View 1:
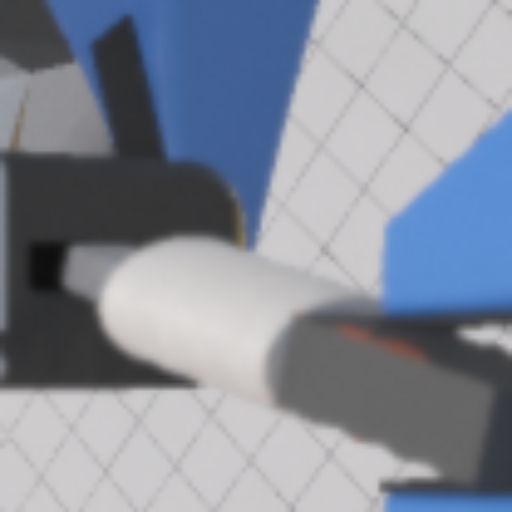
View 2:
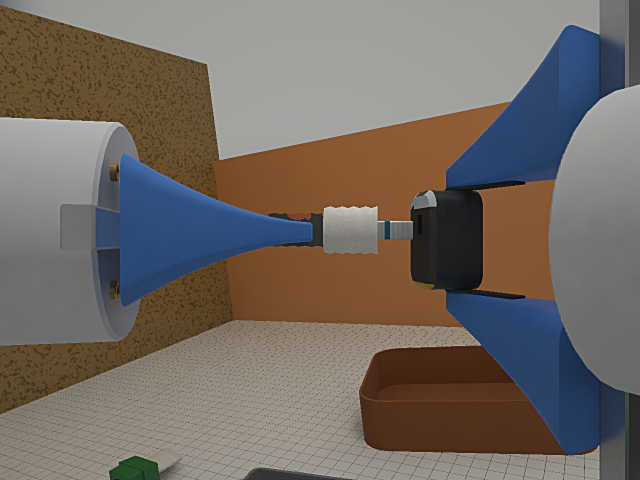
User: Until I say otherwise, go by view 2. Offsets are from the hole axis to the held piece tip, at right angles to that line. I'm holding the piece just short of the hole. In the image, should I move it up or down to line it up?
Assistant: up
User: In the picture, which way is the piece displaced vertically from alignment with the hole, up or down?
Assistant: Down
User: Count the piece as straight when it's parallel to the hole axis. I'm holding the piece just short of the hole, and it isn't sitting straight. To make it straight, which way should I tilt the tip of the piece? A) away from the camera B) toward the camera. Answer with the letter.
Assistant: A
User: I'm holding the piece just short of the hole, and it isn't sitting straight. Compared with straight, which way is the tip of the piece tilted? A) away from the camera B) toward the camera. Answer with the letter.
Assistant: B
